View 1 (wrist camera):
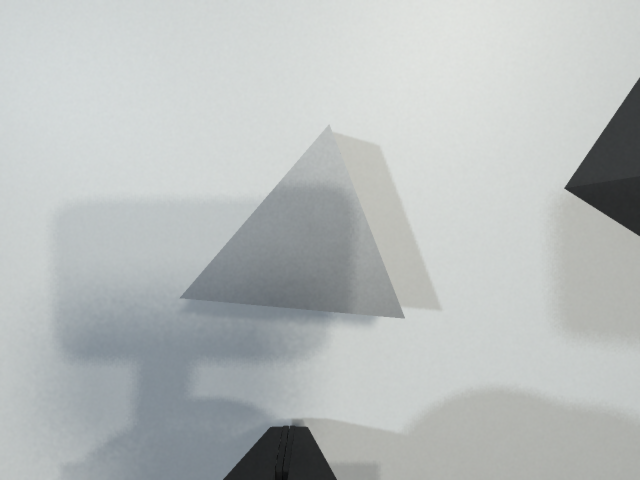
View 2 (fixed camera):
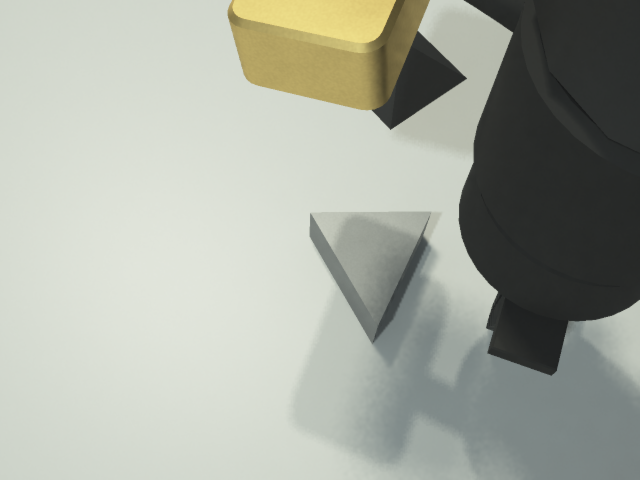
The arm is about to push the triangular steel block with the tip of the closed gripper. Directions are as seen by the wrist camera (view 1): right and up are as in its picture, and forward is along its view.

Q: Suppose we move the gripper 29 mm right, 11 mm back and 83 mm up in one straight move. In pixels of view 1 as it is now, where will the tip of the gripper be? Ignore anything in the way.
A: (396, 134)

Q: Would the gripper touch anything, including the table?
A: Yes
